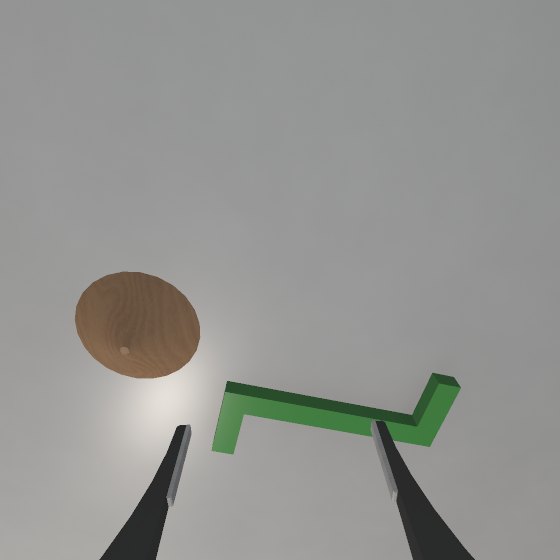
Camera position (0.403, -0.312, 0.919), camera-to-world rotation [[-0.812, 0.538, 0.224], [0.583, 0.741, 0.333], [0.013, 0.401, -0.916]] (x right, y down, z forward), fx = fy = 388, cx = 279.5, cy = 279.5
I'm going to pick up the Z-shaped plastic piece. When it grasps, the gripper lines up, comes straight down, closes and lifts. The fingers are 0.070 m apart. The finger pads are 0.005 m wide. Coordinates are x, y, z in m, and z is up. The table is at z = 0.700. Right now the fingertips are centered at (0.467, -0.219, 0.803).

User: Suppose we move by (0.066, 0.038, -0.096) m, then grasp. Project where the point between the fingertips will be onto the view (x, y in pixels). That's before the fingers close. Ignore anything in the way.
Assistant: (232, 400)

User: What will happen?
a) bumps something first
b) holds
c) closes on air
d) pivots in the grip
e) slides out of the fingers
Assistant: a
